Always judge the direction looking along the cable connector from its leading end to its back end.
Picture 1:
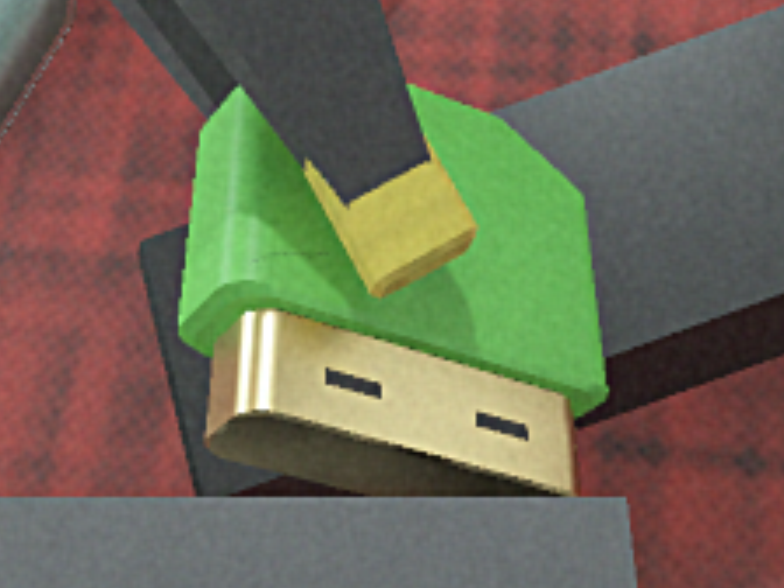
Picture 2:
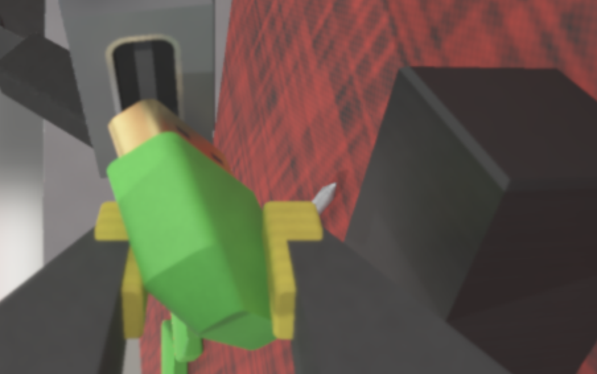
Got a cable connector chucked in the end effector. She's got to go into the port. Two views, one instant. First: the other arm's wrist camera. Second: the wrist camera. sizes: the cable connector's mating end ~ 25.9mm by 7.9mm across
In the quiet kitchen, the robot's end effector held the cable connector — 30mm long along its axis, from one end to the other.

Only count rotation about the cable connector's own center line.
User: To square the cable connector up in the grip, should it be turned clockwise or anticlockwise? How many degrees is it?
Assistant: 27° anticlockwise
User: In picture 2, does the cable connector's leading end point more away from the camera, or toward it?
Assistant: away
